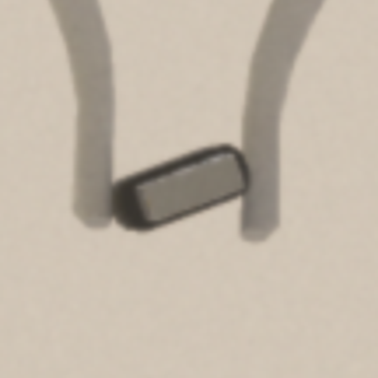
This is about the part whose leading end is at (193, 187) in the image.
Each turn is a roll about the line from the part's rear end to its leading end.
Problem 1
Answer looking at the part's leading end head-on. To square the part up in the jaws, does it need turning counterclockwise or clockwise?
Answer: clockwise

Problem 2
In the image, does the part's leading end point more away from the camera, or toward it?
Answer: toward

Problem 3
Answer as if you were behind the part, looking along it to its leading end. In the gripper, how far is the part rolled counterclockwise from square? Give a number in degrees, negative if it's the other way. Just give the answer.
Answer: -25
